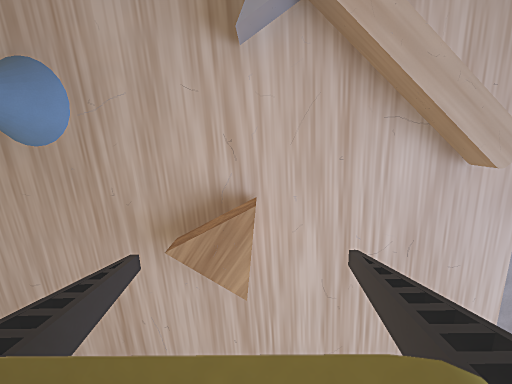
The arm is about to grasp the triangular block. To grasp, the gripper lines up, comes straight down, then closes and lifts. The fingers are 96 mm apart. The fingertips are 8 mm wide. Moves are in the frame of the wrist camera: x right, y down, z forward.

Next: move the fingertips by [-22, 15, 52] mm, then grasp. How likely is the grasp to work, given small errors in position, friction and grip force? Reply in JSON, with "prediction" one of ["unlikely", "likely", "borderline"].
{"prediction": "unlikely"}

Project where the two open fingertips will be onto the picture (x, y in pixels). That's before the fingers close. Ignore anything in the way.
[145, 261] and [284, 258]

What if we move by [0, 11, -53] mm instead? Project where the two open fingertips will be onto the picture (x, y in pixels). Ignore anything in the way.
[25, 376] and [445, 374]

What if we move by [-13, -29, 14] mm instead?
[128, 198] and [312, 193]

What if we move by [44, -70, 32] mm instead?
[238, 129] and [400, 123]

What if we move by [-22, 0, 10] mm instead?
[107, 255] and [296, 251]

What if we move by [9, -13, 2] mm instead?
[161, 232] and [367, 227]

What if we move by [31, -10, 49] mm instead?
[222, 225] and [366, 221]

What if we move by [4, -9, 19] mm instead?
[165, 235] and [342, 231]

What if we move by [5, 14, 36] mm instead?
[176, 267] and [332, 264]
